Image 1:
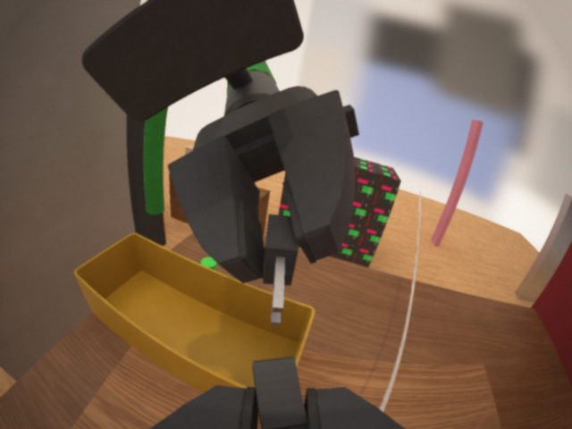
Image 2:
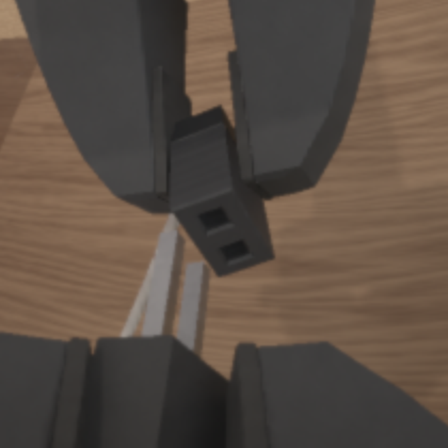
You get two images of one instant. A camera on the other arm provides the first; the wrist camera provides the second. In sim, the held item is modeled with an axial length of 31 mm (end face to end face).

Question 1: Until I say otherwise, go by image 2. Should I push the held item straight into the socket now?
Not yet. Swing the held item's rear end 8° to the right and 12° nearer to the camera, pivoting on its tip. Move the held item 5 mm to the right and 8 mm further from the camera. Then guide it straight in.
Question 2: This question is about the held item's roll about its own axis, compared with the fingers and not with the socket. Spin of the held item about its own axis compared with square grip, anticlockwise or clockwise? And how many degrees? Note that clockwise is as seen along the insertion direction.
Anticlockwise, 27°
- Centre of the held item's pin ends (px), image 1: (276, 317)
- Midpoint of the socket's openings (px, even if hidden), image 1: (270, 363)
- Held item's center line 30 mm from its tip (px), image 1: (280, 235)
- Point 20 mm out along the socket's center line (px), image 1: (261, 298)
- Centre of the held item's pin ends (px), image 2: (186, 252)
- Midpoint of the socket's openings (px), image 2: (225, 237)
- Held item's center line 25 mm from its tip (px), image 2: (159, 434)
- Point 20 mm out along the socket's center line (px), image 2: (235, 342)
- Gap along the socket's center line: 10 mm
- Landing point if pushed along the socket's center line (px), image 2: (185, 202)
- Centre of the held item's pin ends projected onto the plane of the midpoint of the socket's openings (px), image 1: (283, 357)
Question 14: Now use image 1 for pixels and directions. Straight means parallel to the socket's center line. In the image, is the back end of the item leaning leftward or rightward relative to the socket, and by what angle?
Rightward, 11°
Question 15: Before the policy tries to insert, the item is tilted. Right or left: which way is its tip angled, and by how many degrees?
Left, 11 degrees
